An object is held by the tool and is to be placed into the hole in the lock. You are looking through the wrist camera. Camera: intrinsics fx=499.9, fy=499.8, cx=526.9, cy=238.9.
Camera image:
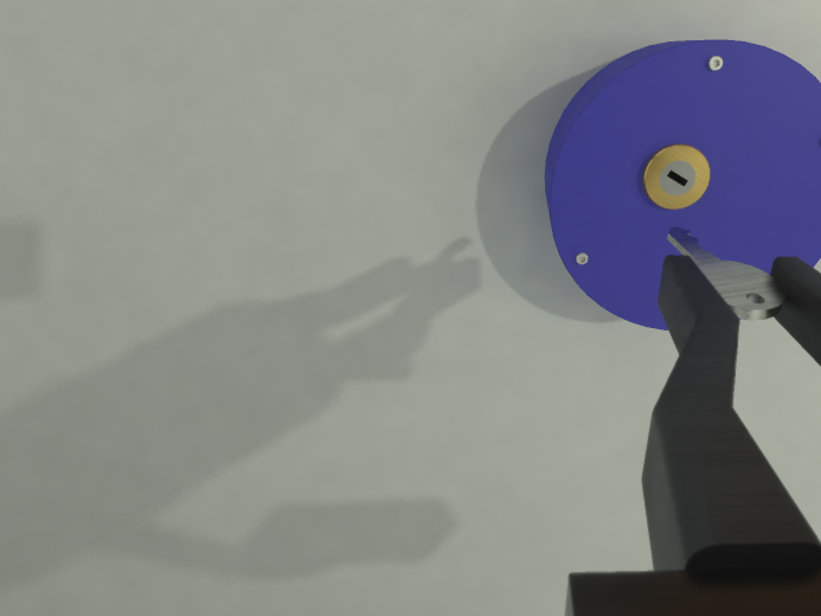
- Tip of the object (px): (673, 230)
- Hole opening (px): (677, 178)
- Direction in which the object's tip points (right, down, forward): [-0.27, -0.49, 0.83]
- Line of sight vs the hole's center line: 22°
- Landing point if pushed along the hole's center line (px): (639, 189)
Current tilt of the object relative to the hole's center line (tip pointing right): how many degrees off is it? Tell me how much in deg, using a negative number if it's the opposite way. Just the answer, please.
-15
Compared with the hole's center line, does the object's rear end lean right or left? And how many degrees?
Right, 15°
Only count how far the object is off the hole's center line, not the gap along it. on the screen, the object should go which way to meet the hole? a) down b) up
b
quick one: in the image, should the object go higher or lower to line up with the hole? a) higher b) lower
a
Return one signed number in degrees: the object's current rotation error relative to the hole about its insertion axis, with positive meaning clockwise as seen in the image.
-29
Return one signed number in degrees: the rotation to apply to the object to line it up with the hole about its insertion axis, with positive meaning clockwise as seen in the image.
29
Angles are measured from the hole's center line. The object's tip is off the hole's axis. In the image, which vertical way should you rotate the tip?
Down
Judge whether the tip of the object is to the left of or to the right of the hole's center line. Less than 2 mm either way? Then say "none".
Left
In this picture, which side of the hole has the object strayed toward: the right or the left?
It has strayed toward the left.
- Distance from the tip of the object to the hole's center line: 0.0142 m
